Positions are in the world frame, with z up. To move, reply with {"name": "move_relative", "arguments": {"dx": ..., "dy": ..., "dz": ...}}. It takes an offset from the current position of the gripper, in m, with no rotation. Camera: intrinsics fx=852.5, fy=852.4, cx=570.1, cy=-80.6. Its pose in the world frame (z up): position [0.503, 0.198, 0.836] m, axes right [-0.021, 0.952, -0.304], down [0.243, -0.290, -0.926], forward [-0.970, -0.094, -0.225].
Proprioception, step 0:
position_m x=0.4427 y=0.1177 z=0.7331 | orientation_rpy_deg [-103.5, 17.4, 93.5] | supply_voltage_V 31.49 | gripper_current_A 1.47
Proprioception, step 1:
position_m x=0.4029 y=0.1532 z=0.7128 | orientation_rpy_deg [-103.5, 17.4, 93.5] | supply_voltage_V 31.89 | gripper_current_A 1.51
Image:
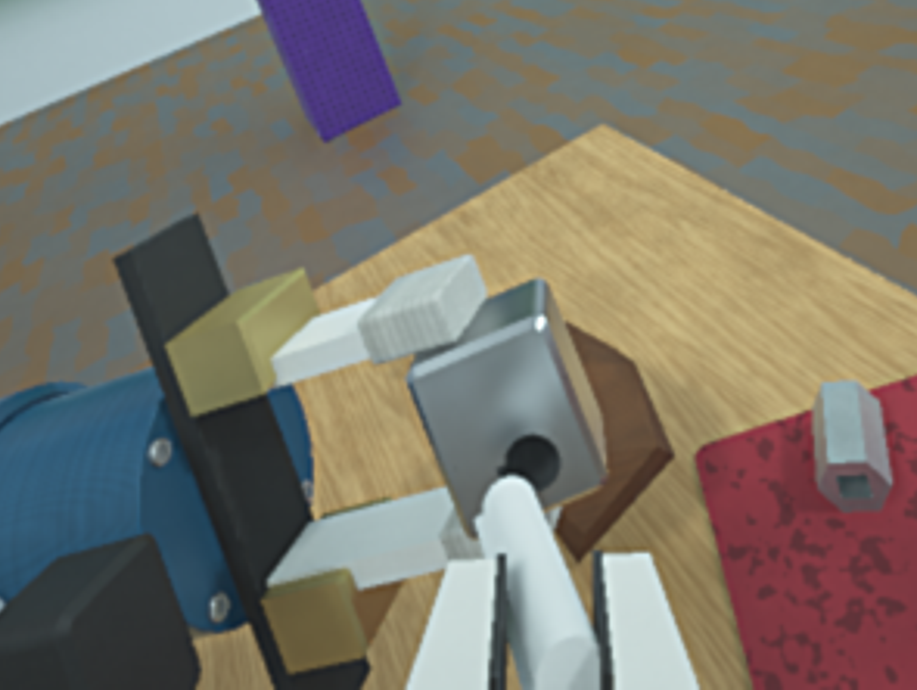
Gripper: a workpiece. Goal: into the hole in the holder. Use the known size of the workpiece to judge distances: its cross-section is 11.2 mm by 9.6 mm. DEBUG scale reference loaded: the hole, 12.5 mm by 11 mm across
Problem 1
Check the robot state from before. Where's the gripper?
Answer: x=0.4029 y=0.1532 z=0.7128
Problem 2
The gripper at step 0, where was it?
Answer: x=0.4427 y=0.1177 z=0.7331
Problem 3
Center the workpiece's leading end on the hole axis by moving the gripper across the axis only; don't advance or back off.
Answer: {"name": "move_relative", "arguments": {"dx": -0.0005, "dy": 0.0040, "dz": -0.0002}}
